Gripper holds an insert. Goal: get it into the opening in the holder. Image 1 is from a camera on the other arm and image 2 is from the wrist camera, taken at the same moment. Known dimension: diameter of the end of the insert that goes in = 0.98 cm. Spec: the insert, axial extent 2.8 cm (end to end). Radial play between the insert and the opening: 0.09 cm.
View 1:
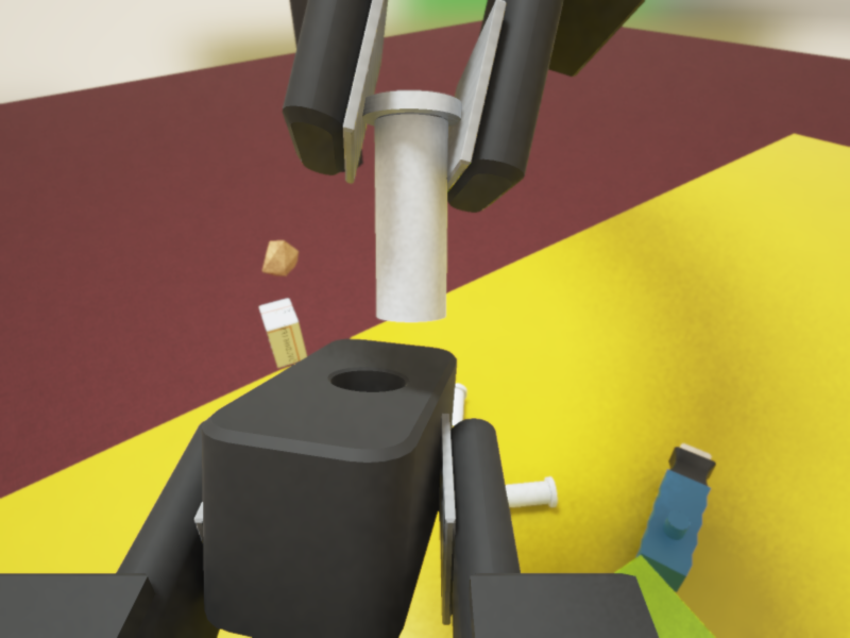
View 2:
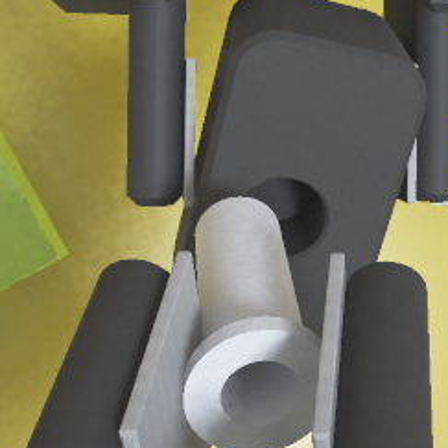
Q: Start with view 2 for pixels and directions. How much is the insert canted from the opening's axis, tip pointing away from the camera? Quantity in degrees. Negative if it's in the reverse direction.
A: -1

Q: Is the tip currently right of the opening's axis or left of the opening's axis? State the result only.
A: Left

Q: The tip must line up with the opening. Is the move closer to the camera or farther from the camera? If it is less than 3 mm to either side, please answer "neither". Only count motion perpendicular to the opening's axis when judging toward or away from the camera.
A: Farther

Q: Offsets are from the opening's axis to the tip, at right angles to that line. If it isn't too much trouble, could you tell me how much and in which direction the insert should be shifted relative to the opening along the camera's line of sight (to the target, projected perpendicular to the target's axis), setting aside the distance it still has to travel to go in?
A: 4.3 mm away from the camera

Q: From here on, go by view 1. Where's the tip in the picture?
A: [411, 315]

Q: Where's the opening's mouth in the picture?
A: [368, 378]

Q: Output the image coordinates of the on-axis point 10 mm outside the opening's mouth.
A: [371, 314]

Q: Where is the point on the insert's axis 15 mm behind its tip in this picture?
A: [411, 207]

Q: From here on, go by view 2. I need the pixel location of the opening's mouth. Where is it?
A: [282, 220]

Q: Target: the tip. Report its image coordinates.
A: [237, 234]

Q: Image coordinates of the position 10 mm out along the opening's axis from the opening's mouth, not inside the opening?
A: [286, 258]

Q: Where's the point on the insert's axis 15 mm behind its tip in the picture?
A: [248, 307]

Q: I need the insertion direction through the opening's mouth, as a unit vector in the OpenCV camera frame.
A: [-0.16, -0.34, 0.92]

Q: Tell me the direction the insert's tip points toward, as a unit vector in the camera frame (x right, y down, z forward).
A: [-0.22, -0.36, 0.91]

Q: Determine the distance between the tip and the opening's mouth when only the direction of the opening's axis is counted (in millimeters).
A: 10.8

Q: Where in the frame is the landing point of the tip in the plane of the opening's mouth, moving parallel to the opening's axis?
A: [237, 193]

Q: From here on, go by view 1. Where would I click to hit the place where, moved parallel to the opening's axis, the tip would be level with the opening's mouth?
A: [406, 388]
